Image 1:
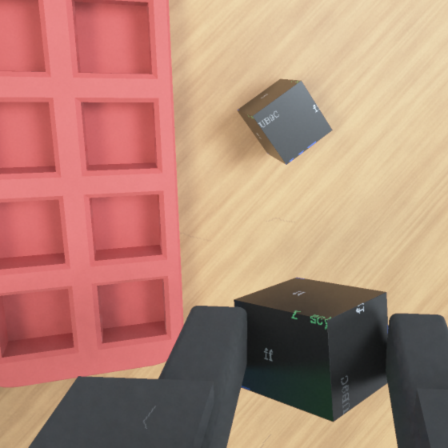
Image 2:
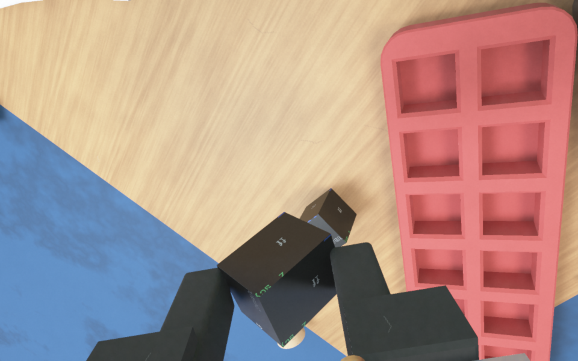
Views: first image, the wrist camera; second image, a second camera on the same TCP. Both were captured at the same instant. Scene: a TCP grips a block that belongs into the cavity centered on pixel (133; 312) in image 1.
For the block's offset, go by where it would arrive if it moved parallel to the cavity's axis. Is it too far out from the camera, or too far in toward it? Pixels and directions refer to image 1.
Too far in toward the camera, 20.9 mm.
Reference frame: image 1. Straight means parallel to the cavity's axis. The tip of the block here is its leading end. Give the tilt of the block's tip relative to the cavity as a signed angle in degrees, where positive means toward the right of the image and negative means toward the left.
-31°
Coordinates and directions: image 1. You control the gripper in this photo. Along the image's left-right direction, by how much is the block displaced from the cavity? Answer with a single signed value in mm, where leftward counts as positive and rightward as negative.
-37.7 mm
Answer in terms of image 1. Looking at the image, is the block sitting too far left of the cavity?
No
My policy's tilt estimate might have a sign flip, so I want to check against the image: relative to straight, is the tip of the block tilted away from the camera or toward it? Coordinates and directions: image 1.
The tip is tilted away from the camera.
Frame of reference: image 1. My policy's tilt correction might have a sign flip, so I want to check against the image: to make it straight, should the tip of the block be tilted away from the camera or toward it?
The tip should be tilted toward the camera.
